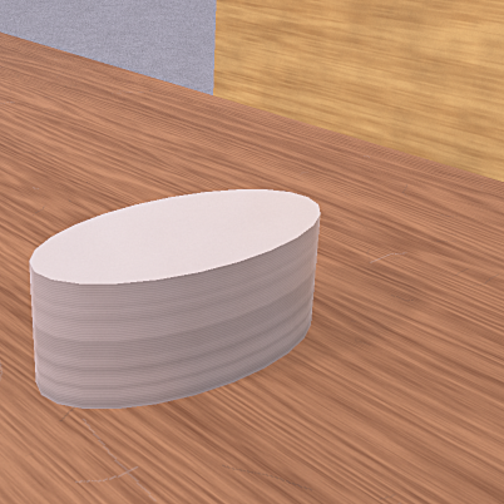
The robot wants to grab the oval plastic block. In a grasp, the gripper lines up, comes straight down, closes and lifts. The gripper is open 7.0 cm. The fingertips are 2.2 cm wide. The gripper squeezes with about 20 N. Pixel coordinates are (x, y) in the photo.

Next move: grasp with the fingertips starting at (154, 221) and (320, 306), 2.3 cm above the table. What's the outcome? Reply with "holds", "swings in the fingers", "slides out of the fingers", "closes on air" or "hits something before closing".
holds
